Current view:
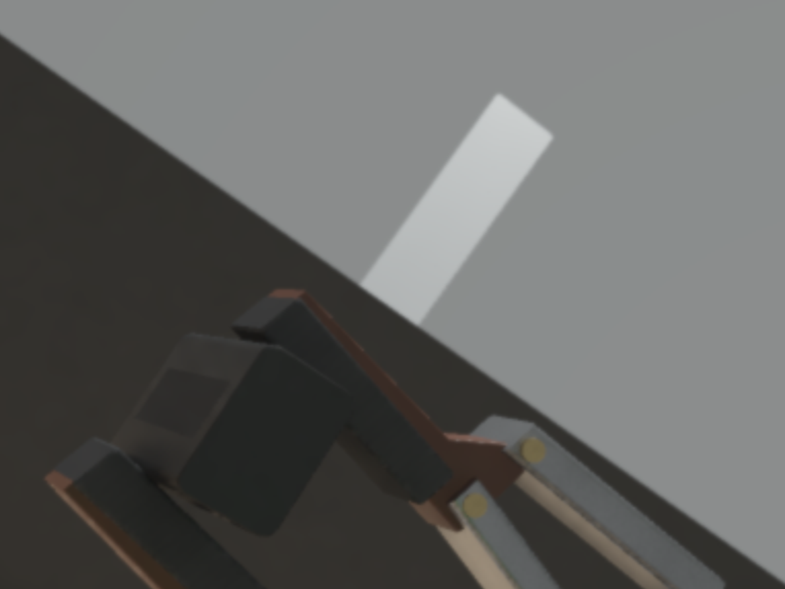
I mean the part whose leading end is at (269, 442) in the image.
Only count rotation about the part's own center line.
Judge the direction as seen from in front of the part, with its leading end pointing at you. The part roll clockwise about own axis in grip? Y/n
no
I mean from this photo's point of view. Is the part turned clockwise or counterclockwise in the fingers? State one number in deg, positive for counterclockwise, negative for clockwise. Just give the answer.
15.5
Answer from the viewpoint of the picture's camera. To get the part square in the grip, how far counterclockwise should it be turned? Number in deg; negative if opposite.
-15.5
